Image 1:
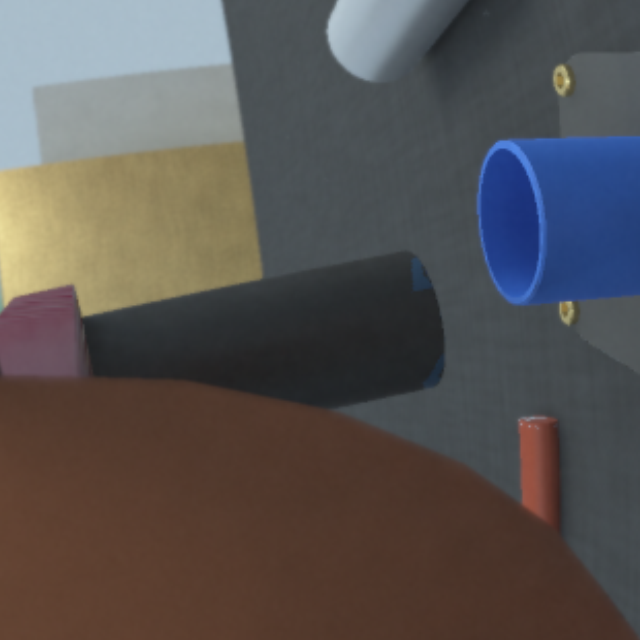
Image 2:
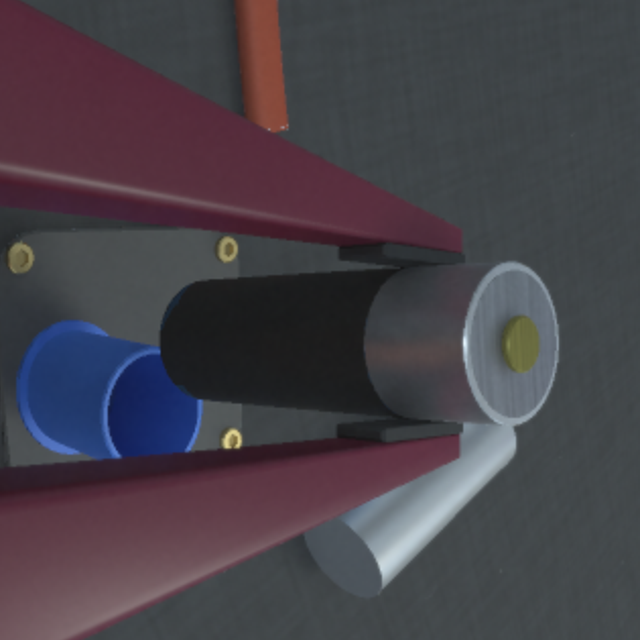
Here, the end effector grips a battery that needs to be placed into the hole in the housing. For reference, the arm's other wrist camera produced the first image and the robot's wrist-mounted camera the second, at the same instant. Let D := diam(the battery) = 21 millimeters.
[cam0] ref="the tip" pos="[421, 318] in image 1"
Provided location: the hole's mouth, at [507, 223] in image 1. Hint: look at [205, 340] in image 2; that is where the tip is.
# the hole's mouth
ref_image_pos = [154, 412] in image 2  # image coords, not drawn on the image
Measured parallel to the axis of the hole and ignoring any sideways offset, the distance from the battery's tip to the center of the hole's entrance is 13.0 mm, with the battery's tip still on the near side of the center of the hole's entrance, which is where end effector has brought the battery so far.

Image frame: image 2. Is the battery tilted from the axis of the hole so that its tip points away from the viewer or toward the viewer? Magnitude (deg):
3° away
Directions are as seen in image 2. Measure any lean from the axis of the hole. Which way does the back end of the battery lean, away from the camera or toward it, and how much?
Toward the camera, 3 degrees.
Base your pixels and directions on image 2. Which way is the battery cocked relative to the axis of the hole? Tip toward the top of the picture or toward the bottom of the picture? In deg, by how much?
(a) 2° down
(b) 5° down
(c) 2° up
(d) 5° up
b
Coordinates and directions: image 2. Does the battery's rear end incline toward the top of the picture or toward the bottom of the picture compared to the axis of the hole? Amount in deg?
5° up
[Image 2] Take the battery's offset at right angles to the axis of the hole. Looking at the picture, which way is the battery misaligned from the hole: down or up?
Up
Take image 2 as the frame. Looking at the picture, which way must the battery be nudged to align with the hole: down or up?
Down
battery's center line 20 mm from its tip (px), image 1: [295, 344]
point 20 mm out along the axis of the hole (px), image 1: [380, 233]
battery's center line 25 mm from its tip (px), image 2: [291, 341]
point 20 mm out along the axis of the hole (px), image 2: [215, 429]
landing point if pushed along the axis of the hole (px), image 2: [167, 333]
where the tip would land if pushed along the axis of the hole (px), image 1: [498, 311]
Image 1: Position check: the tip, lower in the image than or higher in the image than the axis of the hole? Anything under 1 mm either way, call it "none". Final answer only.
lower
